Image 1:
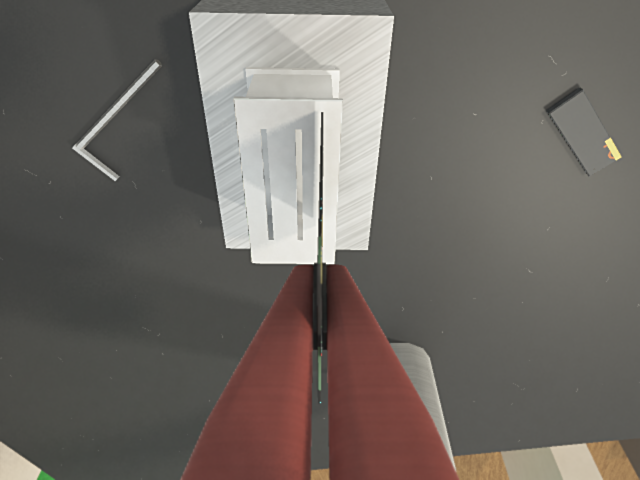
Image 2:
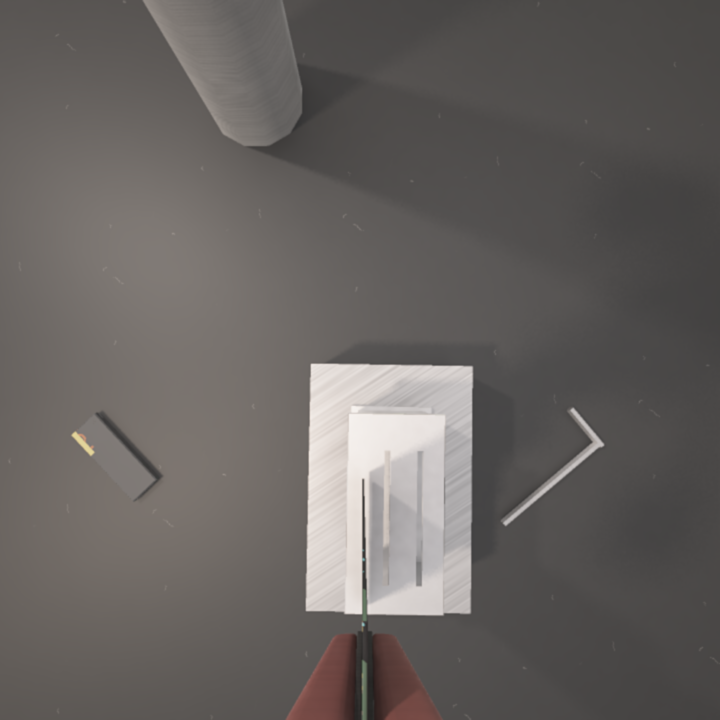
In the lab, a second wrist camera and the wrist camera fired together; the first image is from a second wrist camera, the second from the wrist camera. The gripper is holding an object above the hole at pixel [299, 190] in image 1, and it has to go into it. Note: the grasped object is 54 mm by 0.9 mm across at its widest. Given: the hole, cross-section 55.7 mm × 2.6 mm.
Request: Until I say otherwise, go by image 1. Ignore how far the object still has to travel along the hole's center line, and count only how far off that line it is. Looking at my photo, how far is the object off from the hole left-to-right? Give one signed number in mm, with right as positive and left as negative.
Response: +9.3 mm
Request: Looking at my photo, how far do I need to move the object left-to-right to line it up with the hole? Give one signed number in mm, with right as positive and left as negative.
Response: -9.3 mm
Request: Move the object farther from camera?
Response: Yes
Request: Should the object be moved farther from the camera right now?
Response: Yes
